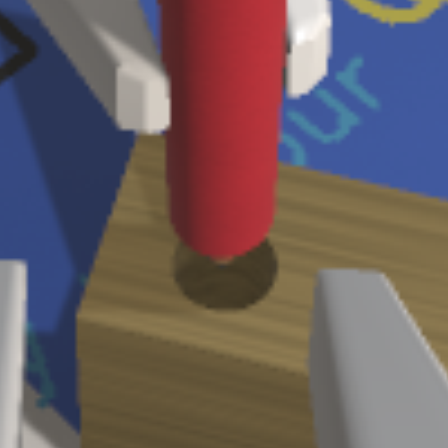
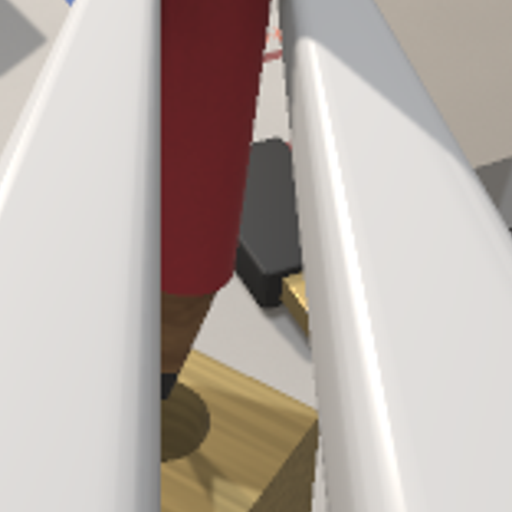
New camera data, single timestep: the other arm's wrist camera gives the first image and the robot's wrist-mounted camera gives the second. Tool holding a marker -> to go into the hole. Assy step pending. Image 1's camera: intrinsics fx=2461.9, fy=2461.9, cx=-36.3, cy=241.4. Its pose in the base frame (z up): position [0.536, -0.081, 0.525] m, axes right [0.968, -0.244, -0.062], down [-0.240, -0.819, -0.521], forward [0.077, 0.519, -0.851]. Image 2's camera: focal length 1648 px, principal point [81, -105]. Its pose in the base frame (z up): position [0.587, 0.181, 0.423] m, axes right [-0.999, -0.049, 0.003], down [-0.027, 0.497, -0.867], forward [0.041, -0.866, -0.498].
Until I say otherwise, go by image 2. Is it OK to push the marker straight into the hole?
No. Tilt the marker's back end 4.2° to the left and 9.6° nearer to the camera, pivoting on its lower end. Shift the marker 1 mm to the left and 1 mm nearer to the camera. Then push it straight in.
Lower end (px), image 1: [221, 263]
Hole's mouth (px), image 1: [224, 266]
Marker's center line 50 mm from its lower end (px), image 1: [222, 74]
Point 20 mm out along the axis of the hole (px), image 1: [230, 169]
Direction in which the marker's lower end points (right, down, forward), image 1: [0.10, 0.36, 0.93]
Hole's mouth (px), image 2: [155, 418]
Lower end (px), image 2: [163, 396]
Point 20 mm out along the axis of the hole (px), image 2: [160, 278]
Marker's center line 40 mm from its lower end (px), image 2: [205, 60]
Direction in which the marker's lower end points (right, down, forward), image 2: [-0.09, 0.93, 0.35]
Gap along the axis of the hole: 2 mm
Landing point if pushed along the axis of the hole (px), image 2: [162, 412]
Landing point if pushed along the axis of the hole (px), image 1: [220, 274]
